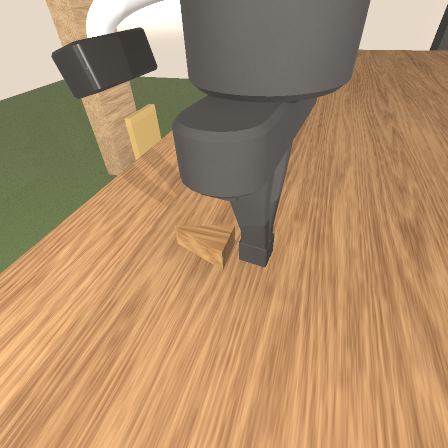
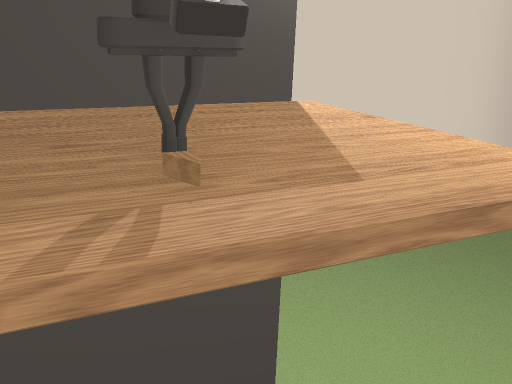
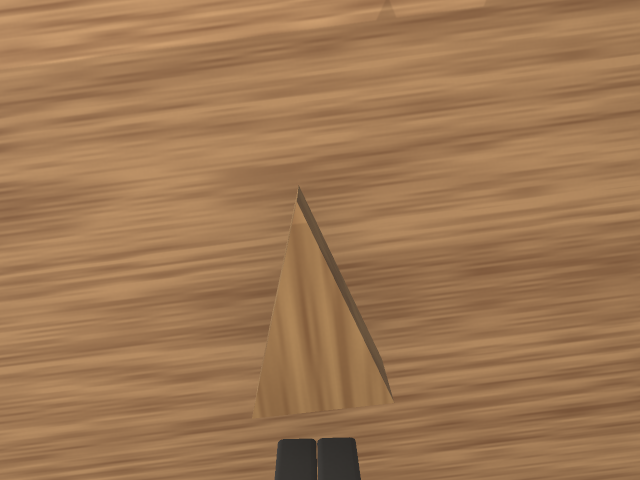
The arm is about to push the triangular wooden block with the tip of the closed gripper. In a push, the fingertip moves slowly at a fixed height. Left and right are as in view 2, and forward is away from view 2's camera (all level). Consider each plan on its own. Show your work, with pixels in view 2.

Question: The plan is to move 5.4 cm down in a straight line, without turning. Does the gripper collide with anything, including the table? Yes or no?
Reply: Path of the gripper's tip: (174, 154) to (174, 208)
Height above the table: 1.2 cm to -4.1 cm
After 1.3 cm, a finger hits the table at (176, 170).
Answer: Yes

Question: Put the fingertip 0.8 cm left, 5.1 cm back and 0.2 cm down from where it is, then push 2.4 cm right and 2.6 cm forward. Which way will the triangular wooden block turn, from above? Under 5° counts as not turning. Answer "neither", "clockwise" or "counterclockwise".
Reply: Center of mass: (185, 166)
Path: (156, 169) to (187, 163)
Looking along the push, its line passes 0.7 cm left of the center of mass.
Pushing on the left turns it clockwise.
Answer: clockwise

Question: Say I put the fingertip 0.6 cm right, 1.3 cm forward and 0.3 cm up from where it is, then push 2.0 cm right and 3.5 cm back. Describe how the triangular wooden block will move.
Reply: Center of mass: (185, 166)
Path: (182, 149) to (199, 158)
Looking along the push, its line passes 1.6 cm left of the center of mass.
Pushing on the left turns it clockwise.
Answer: It slides, and turns clockwise by about 30° (seen from above).

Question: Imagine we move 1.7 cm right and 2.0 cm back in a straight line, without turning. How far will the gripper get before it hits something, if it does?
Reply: Path of the gripper's tip: (174, 154) to (190, 160)
Height above the table: 1.2 cm to 1.2 cm
After 1.3 cm, a finger hits the triangular wooden block at (193, 150).
Answer: About 1.3 cm

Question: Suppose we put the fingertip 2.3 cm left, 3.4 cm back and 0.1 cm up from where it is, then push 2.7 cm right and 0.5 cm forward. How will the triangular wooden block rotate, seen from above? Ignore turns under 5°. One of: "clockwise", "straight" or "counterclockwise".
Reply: Center of mass: (185, 166)
Path: (143, 161) to (174, 161)
Looking along the push, its line passes 0.9 cm left of the center of mass.
Pushing on the left turns it clockwise.
Answer: clockwise

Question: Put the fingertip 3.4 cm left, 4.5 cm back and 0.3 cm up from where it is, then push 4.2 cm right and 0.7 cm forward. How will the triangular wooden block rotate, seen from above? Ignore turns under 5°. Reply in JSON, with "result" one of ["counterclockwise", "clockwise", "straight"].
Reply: Center of mass: (185, 166)
Path: (127, 161) to (178, 161)
The line of the push goes through the center of mass.
The fingertip meets that side 37° from head-on, so it slides along it, and the force ends up left of the center of mass.
That turns it clockwise.
Answer: {"result": "clockwise"}
